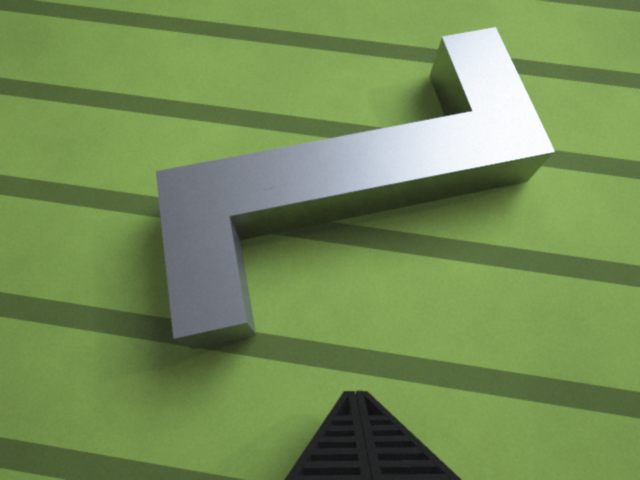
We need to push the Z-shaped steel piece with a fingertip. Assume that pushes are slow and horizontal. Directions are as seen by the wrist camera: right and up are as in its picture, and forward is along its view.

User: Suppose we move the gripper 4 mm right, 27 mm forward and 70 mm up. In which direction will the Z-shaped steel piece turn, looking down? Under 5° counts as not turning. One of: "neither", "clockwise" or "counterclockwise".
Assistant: neither
